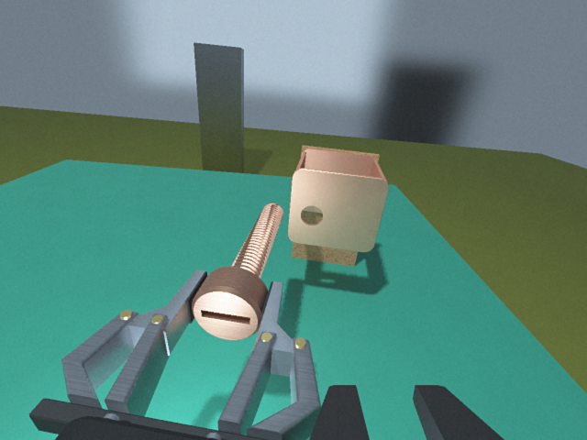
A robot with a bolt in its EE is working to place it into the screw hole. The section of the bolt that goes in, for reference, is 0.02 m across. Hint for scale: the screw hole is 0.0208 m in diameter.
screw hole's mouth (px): (311, 215)
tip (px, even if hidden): (273, 212)
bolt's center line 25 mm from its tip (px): (267, 225)
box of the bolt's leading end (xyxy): [263, 203, 283, 221]
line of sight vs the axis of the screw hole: 27.3°
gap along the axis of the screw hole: 5.7 mm
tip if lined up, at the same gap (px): (311, 218)
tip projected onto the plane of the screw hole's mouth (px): (274, 209)
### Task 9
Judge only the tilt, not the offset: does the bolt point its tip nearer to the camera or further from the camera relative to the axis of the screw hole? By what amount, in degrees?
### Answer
0.0°
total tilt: 0.0°
